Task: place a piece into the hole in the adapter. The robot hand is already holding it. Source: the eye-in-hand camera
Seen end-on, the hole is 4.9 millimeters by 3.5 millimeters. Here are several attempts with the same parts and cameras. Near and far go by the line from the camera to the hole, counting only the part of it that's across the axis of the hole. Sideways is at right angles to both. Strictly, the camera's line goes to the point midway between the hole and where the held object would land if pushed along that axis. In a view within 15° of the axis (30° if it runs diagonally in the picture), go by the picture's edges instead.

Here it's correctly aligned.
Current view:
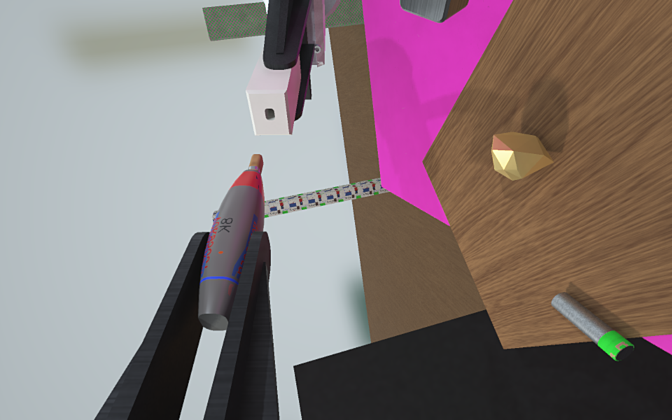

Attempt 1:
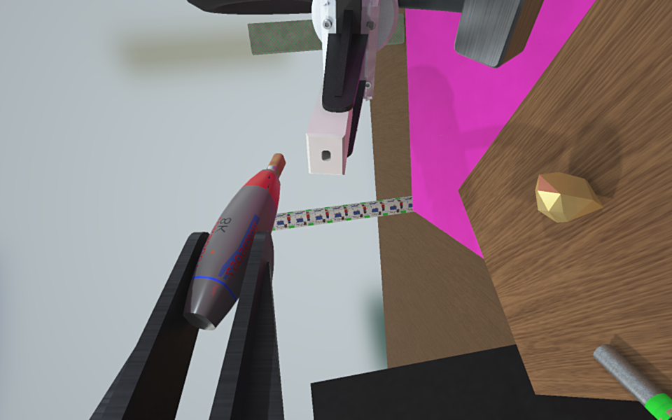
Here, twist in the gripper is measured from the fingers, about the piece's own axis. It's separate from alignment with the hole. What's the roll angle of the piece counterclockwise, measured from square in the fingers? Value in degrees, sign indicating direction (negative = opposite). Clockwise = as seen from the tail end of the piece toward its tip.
10
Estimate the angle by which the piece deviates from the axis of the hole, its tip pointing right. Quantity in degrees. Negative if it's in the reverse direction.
4
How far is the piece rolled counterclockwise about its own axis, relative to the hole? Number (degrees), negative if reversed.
10
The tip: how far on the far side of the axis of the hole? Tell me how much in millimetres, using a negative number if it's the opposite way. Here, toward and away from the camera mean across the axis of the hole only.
-10
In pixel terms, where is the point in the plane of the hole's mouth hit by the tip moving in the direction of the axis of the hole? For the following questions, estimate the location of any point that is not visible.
(294, 122)

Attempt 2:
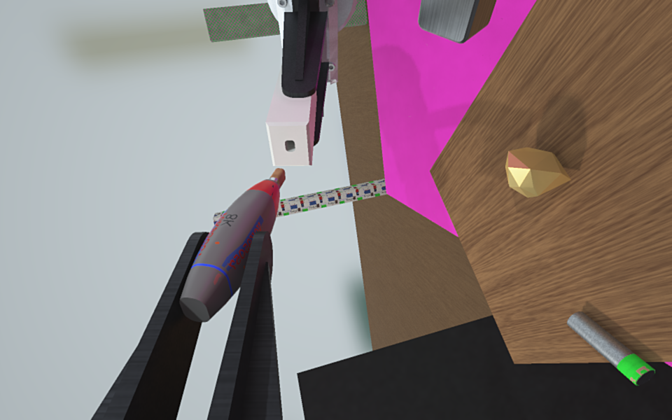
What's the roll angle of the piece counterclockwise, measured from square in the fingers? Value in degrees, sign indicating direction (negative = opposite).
-1
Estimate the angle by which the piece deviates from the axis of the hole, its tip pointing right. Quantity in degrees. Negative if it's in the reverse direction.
12
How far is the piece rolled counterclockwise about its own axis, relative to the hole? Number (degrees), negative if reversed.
0
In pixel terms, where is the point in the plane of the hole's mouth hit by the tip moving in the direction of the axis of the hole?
(285, 145)

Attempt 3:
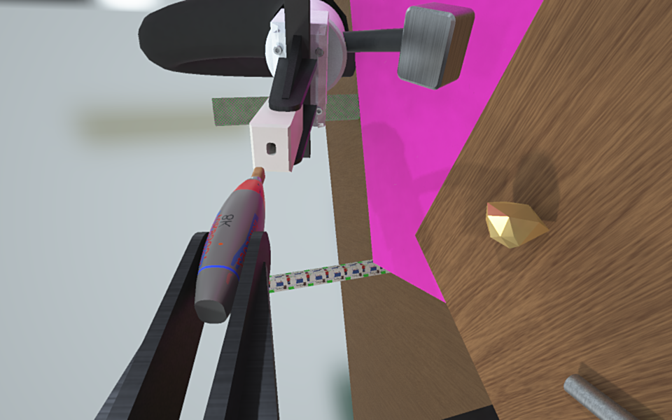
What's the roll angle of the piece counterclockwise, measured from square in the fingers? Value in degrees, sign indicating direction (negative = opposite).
0
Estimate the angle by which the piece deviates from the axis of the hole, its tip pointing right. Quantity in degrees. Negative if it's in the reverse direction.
-3
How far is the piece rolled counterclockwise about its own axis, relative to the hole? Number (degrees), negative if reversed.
3
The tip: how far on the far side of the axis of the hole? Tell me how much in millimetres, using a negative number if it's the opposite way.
1
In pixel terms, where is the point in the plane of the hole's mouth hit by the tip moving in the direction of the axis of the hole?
(269, 151)

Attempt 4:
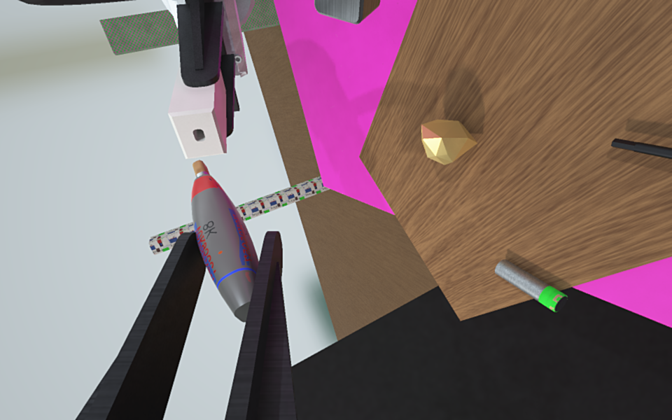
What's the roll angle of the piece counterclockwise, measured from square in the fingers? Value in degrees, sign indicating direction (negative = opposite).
14
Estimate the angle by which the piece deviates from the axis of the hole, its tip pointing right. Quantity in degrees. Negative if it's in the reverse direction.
-12
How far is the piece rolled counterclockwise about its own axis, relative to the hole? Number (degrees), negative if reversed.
15
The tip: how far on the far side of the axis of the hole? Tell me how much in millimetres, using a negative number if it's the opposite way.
-2
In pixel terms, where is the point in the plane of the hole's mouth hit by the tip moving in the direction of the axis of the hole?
(202, 131)

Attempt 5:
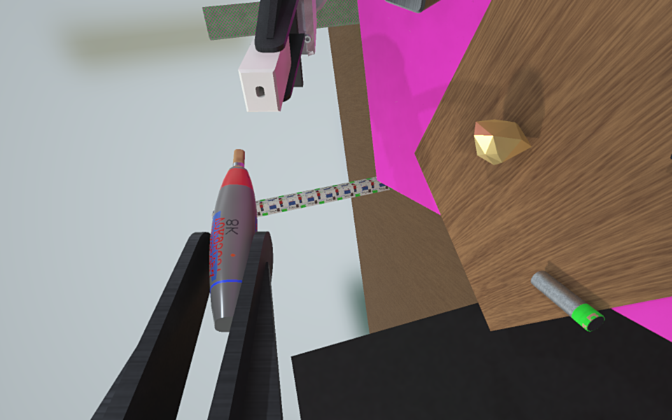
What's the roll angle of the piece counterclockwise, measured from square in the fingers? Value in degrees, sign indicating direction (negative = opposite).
-15
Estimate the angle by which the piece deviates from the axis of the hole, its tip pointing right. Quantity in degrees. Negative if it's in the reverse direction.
-9
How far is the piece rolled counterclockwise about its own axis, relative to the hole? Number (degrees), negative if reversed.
-15
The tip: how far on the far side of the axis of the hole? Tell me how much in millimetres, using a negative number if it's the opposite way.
-3
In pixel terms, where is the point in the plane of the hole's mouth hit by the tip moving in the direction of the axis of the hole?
(262, 85)

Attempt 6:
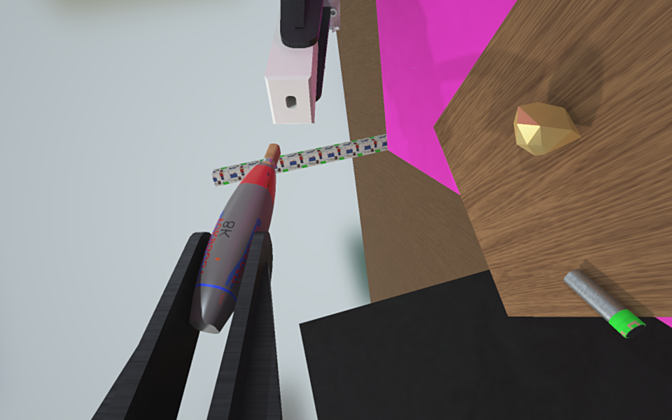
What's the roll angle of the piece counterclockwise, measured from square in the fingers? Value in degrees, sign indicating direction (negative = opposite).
0
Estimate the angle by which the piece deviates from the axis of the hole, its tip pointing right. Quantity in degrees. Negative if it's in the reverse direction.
9
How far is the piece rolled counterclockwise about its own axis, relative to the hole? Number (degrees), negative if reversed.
0
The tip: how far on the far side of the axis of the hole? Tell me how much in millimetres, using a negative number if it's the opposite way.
3
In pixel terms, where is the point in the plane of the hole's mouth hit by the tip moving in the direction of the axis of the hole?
(281, 107)

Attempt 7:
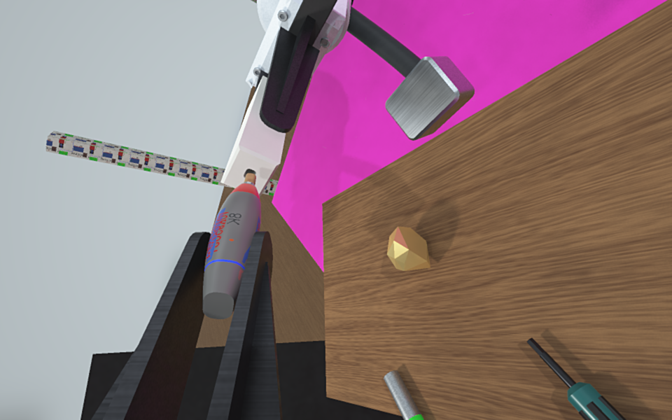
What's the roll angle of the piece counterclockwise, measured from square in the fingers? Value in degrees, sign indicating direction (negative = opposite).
-15
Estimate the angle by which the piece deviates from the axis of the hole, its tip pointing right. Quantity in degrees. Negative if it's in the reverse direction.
0
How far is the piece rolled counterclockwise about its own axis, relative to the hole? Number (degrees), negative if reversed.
16
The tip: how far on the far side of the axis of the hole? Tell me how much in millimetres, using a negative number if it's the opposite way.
-4
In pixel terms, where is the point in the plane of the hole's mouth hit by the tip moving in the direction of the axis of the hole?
(254, 167)
